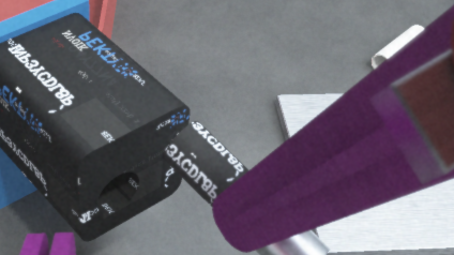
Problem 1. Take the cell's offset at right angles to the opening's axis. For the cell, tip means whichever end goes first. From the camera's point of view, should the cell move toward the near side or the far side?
Toward the far side.
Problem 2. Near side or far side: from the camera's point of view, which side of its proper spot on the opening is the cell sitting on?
Near side
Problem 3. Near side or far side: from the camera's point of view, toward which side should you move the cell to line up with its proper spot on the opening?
Far side
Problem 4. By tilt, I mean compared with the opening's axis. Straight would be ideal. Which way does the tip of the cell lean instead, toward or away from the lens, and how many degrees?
Toward the lens, 18°
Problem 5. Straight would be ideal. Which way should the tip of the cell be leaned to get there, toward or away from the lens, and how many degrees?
Away from the lens, 18°
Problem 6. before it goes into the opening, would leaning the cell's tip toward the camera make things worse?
yes
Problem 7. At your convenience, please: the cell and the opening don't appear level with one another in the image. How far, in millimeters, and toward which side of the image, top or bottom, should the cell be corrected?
Toward the bottom, 30.1 mm
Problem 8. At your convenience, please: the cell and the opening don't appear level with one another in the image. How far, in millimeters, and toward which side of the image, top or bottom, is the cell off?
Toward the top, 30.1 mm
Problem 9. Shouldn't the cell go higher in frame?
No
